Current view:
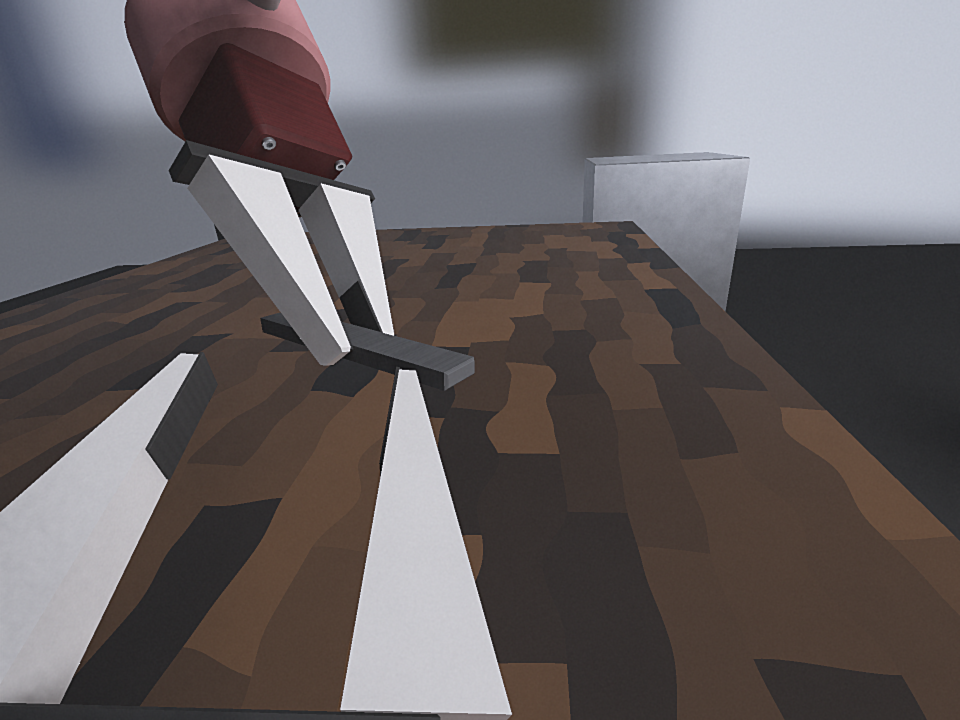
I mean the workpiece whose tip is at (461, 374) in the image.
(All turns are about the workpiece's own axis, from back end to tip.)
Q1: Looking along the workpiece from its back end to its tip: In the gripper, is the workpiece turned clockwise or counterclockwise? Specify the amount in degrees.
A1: Clockwise, 13°
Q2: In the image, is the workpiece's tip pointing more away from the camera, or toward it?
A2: Toward
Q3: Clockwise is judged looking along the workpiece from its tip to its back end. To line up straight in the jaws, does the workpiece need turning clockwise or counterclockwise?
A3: Clockwise
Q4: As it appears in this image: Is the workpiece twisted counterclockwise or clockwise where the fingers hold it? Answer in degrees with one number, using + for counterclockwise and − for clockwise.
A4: +13
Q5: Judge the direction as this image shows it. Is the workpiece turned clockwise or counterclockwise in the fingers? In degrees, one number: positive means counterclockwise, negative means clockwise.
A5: +13
